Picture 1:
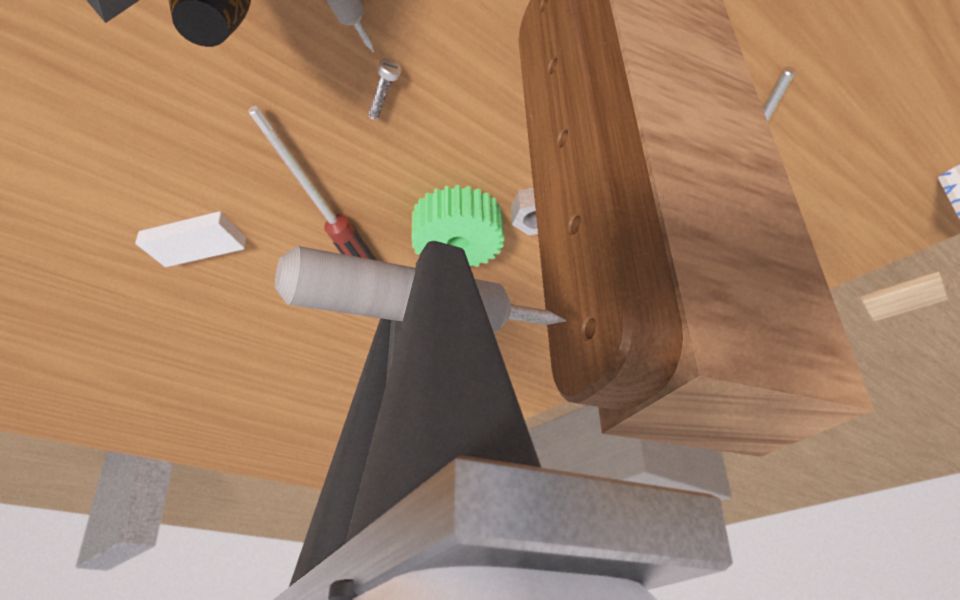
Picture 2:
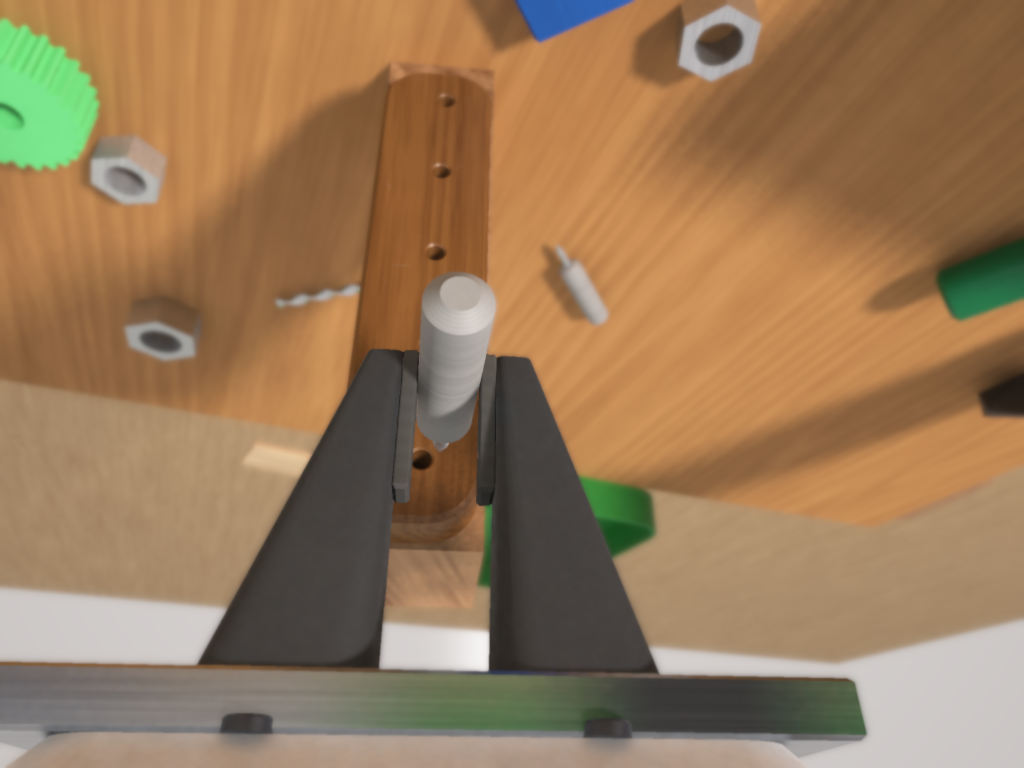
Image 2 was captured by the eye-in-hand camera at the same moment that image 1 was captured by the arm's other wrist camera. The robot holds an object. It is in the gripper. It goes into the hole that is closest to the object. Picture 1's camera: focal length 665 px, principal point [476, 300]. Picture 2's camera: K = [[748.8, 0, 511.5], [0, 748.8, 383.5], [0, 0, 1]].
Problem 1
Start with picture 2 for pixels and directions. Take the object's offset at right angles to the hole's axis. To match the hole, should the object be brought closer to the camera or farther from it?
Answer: Farther

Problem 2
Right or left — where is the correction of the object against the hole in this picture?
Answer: Left

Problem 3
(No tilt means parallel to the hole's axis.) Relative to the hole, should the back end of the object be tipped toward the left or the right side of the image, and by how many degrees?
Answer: Toward the left side, 1.9 degrees

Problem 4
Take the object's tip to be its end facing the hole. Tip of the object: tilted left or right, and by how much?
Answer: Left by 1.9°

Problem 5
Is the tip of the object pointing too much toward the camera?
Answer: No

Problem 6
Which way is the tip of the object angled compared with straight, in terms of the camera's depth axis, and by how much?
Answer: Away from the camera, 4.3°
